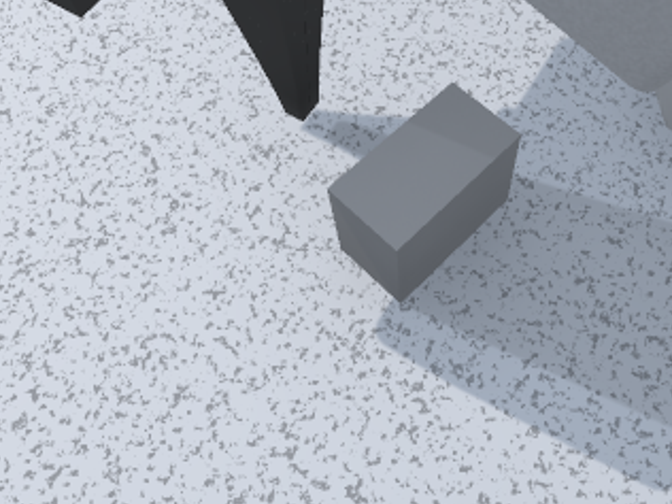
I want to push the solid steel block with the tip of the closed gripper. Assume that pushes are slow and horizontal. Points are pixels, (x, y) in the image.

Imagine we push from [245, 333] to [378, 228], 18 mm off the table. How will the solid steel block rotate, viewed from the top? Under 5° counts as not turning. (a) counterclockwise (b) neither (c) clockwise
b

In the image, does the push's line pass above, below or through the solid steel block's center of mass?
Through it

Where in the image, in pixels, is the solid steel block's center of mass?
[426, 194]
